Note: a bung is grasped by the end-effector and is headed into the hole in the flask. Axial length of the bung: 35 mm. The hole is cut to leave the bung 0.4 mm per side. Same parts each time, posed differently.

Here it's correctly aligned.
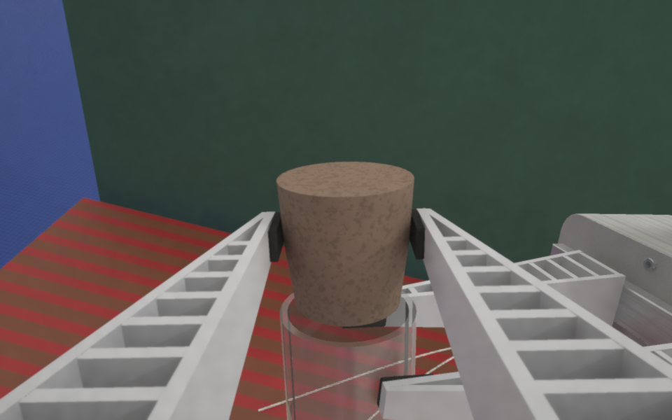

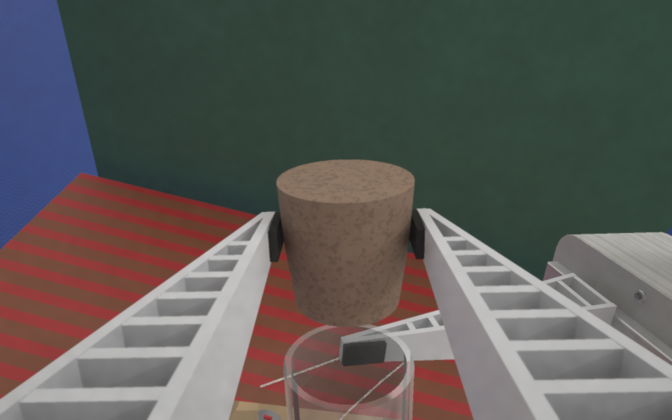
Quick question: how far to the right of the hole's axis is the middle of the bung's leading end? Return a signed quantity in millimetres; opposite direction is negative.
0
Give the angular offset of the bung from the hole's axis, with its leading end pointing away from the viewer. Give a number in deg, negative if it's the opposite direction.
-2
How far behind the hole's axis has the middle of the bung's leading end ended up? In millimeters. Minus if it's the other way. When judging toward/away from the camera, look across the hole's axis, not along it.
2

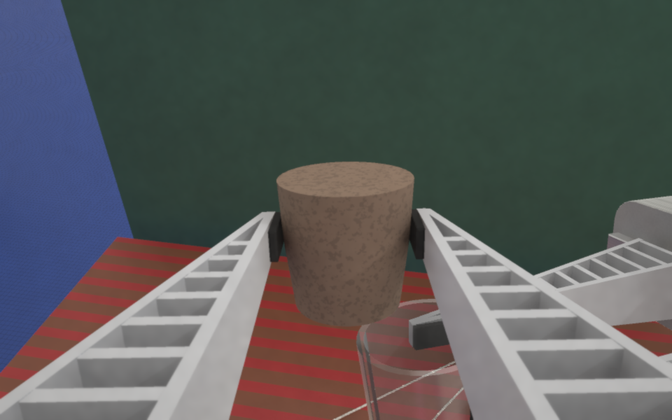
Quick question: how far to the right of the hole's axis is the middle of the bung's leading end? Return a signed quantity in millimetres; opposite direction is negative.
-20
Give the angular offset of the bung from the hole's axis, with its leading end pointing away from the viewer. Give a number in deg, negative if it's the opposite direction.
0
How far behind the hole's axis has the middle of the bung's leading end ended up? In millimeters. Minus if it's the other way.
3

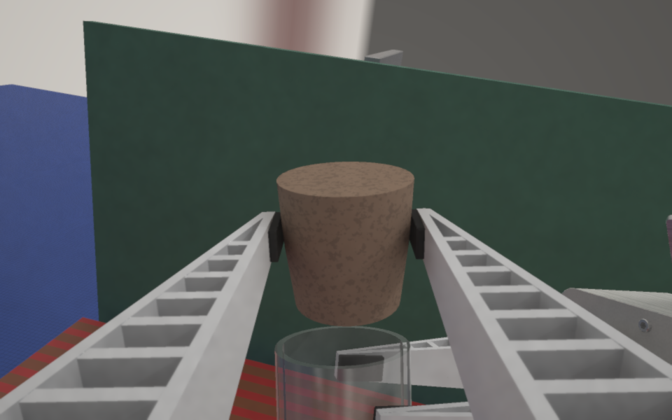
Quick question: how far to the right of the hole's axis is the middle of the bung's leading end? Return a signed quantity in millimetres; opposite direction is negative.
2
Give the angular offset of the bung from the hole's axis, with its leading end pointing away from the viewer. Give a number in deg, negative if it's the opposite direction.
16
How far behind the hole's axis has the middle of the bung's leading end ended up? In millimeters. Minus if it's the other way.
-2

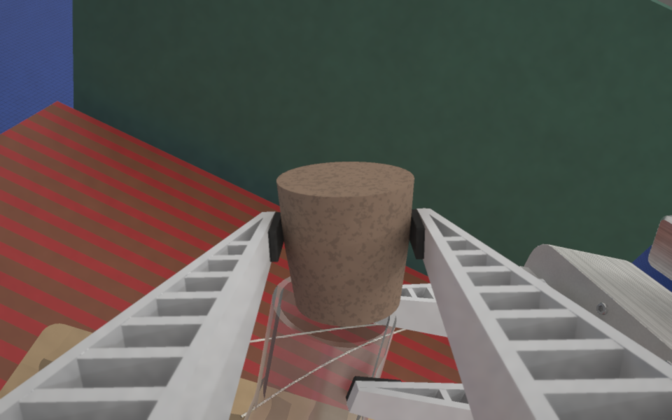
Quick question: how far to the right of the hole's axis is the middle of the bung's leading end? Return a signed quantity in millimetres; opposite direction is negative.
3
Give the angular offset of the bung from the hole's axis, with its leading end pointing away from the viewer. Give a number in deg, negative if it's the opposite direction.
-4
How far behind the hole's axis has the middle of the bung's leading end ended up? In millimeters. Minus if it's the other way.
-9

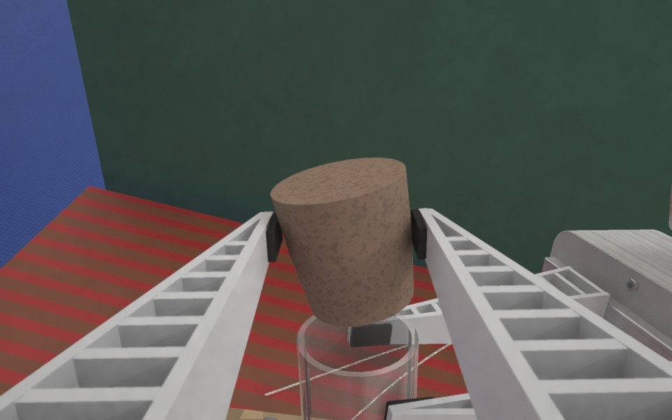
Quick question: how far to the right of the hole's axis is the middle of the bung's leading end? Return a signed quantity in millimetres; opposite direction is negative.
1
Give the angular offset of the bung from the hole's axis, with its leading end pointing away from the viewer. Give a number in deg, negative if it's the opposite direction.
-1
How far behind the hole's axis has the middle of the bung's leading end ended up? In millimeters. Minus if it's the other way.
-11

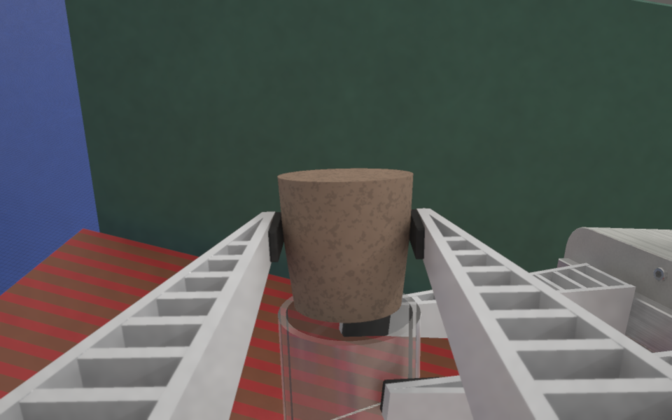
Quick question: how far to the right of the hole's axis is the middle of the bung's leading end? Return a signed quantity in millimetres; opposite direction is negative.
0
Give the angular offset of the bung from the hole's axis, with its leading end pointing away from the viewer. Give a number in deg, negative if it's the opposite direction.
-4
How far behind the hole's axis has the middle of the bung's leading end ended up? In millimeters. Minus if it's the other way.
2

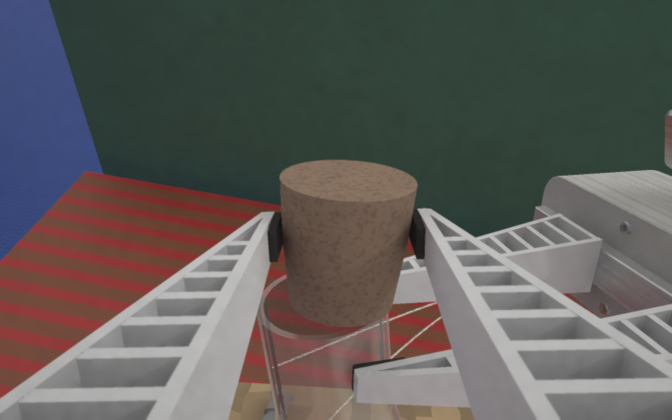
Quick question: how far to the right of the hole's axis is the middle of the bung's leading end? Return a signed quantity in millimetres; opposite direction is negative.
6
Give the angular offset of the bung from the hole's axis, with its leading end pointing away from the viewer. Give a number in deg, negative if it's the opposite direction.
-3
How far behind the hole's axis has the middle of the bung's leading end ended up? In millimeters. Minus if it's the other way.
-5
